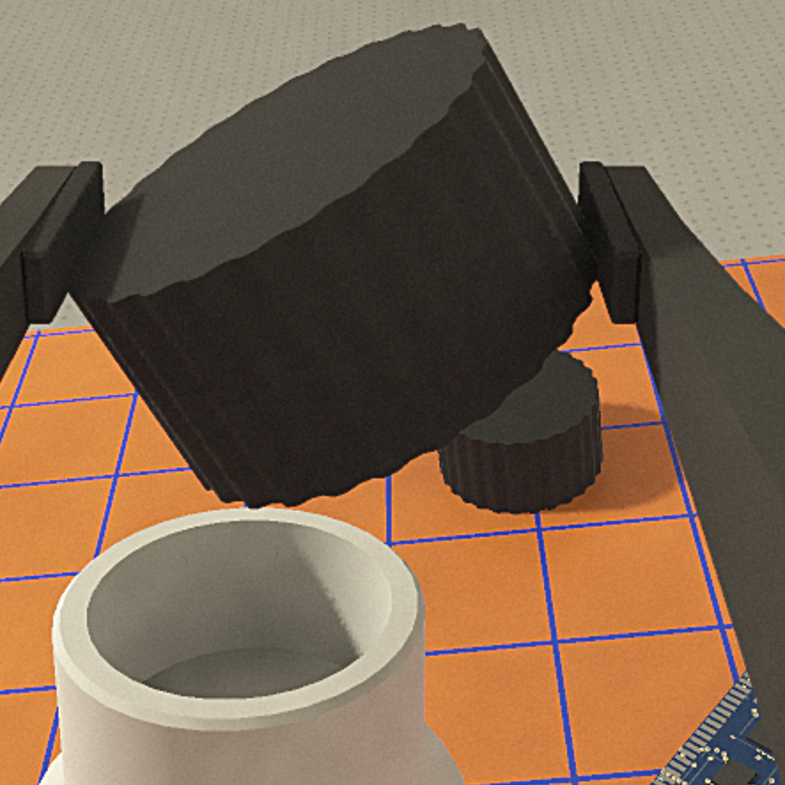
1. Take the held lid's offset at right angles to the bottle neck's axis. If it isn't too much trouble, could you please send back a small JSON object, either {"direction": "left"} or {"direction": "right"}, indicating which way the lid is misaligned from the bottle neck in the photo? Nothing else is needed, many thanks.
{"direction": "right"}
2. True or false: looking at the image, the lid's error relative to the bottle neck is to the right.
True
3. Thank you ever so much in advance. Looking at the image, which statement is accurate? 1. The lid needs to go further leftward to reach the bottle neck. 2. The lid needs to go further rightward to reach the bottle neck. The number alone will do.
1
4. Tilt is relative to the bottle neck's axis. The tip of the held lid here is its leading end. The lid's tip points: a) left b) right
b
